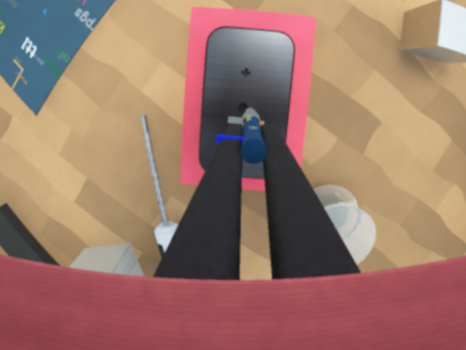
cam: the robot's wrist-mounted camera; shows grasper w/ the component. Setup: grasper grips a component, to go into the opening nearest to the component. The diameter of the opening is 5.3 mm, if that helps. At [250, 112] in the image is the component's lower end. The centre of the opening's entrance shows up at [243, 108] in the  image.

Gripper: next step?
Move the component 3.6 mm left and 2.1 mm up in the image. Then slide it straight in.

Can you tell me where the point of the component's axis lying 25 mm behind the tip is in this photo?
[250, 119]

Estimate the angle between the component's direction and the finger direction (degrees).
11°

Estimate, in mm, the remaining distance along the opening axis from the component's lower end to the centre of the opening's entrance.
Can't tell exactly when looking along the axis: probably 0 to 13 mm. A look from the side would help.

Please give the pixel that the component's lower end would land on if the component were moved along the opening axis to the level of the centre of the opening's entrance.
[250, 112]
